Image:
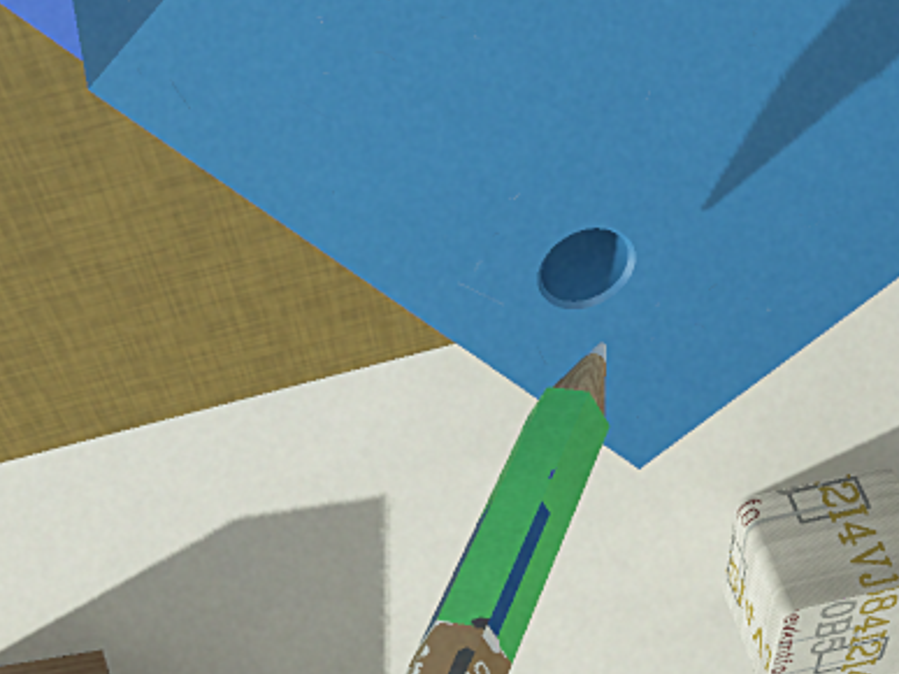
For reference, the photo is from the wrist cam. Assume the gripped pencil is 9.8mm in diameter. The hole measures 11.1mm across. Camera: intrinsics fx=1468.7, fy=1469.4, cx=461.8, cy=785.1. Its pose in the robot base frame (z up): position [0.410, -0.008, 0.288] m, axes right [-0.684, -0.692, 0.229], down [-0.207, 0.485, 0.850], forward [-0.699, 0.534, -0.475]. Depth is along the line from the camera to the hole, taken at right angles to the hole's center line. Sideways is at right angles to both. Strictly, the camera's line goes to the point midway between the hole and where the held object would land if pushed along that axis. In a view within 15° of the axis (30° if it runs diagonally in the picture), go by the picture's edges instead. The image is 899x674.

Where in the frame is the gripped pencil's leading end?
[602, 346]
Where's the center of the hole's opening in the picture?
[586, 269]
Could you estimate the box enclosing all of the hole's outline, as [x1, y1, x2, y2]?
[542, 231, 630, 305]
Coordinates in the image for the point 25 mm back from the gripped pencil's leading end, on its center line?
[548, 467]
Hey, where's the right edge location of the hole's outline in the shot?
[628, 250]
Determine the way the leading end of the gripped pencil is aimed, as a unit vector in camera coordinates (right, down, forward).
[0.30, -0.73, 0.62]
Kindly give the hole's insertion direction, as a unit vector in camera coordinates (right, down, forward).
[-0.23, -0.85, 0.47]
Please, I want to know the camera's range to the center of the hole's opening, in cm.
19.2 cm
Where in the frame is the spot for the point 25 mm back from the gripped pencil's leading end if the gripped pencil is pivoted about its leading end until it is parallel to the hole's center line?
[662, 502]
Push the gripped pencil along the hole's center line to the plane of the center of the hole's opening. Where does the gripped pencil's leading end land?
[580, 289]
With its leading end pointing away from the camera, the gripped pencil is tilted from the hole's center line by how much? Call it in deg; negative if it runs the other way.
23
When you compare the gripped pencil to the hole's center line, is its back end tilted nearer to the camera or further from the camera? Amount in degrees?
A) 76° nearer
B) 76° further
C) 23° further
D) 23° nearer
D
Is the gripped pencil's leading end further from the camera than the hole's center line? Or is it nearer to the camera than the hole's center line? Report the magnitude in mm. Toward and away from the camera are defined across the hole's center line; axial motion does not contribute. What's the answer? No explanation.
further, 2.6 mm
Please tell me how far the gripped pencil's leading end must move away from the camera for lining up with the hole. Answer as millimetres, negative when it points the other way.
-2.6
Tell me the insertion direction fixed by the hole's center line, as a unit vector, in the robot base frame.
[0.00, 0.00, -1.00]
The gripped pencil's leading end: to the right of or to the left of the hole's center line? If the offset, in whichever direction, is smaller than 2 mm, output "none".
none
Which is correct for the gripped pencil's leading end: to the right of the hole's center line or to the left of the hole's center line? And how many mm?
left, 1.6 mm
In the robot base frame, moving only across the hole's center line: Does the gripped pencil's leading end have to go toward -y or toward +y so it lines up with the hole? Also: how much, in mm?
-y, 2.5 mm
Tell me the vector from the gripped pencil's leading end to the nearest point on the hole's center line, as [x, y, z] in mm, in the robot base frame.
[1.7, -2.5, 0.0]
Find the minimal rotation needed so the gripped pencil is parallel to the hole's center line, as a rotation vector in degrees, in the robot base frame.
[14, -30, 0]
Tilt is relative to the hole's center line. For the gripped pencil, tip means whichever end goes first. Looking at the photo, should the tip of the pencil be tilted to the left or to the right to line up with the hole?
To the left.
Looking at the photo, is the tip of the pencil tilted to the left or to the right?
To the right.
